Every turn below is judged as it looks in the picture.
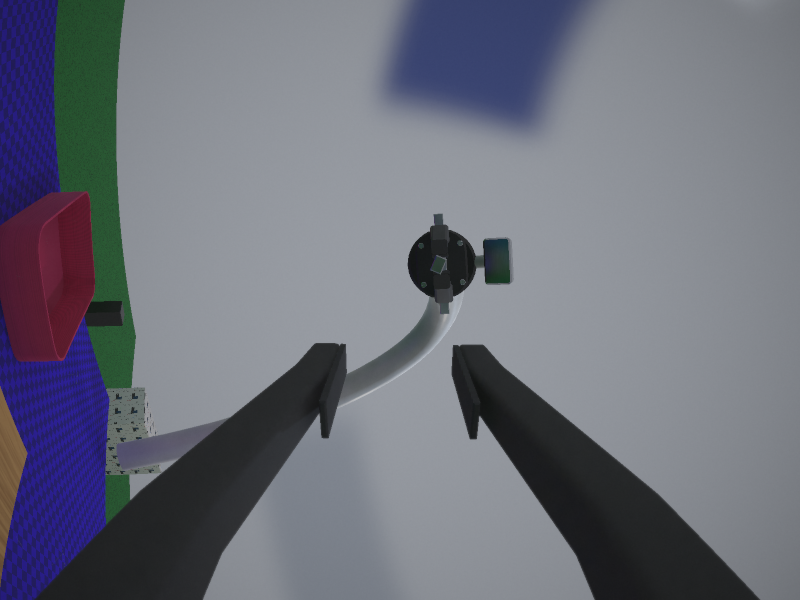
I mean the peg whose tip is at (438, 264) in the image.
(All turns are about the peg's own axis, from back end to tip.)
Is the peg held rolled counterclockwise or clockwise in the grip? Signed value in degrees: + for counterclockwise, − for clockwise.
-27
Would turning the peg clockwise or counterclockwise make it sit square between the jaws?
counterclockwise
